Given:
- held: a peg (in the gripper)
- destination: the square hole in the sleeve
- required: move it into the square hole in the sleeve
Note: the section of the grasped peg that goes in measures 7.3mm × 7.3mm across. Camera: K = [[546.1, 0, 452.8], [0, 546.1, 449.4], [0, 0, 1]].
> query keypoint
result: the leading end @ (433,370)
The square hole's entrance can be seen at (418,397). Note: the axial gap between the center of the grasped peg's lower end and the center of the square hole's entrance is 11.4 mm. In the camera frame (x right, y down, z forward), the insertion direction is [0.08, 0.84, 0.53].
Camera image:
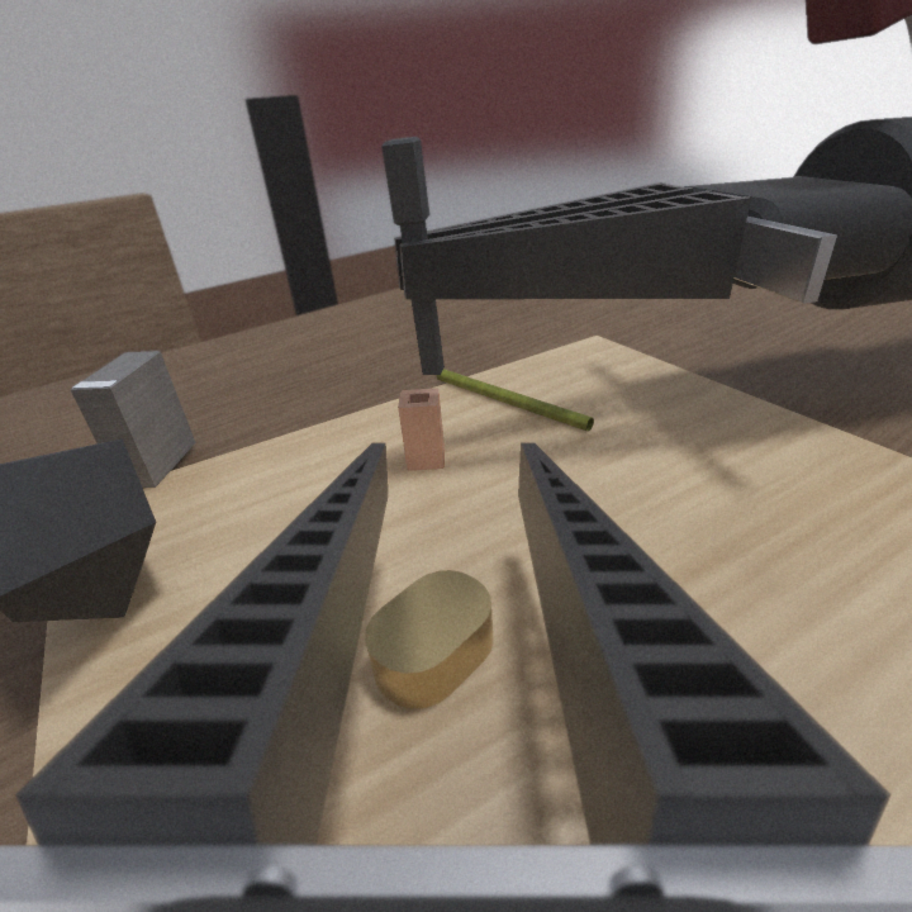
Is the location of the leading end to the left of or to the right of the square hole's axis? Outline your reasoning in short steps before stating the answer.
Leading end at (433,370), square hole at (418,397)
Gap along the axis ≈ 11.4 mm
Pushed straight in, it lands at (436,396)
Its miss has a component of 17.5 px right
Scale that way ≈ 2.46 px/mm
Offset = 17.5 / 2.46 = 7.1 mm
Answer: right
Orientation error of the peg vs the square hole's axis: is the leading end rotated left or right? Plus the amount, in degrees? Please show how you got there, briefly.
Leading end at (433,370)
50 mm back along its center line: (414,238)
If it were straight, that would be at (419,237)
The difference has a component of 4.7 px left
At about 2.89 px/mm, that's 4.7 / 2.89 = 1.6 mm
Its upper end leans asin(1.6 / 50) = 2° that way, so its leading end points right
Answer: 2° right
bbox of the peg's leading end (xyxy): [422, 366, 444, 375]
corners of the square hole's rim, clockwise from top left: (409,394), (428,392), (428,401), (408,403)
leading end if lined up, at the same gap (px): (415,372)
